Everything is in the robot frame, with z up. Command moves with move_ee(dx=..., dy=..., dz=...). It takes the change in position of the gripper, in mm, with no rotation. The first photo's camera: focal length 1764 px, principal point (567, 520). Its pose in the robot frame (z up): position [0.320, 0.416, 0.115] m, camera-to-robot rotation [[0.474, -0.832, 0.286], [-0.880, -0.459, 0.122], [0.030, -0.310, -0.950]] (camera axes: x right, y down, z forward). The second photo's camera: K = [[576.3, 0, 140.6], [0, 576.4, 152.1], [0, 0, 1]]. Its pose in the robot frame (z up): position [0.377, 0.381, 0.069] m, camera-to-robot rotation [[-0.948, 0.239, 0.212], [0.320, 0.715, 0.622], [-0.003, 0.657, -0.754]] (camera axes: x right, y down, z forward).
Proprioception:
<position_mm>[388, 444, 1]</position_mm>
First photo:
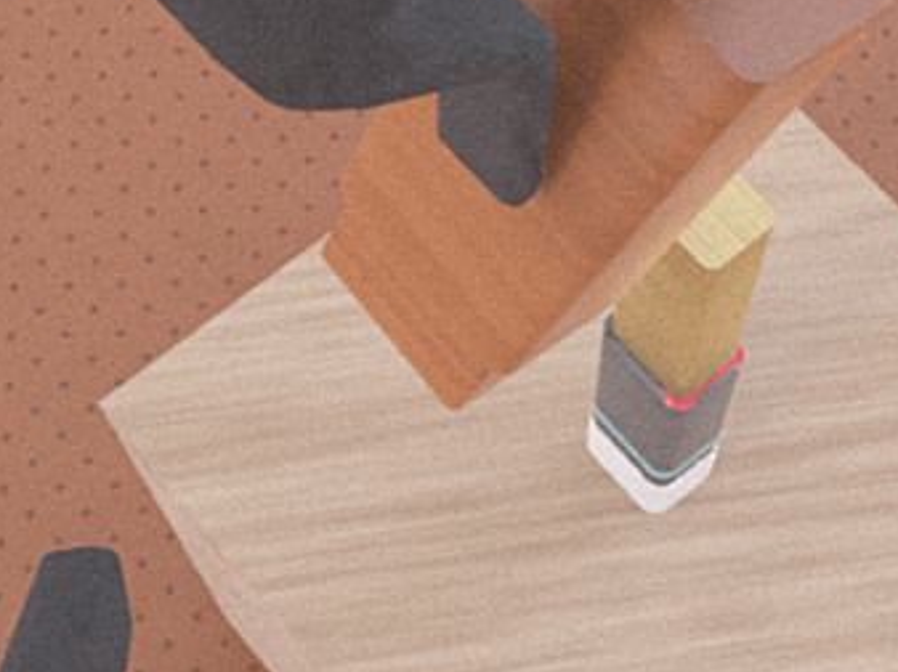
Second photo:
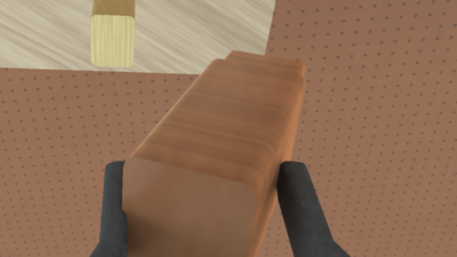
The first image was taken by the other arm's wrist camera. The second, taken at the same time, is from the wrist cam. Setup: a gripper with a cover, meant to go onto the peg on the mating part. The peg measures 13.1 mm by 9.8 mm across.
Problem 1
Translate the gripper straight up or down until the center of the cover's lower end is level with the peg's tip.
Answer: move_ee(dx=0, dy=0, dz=-16)
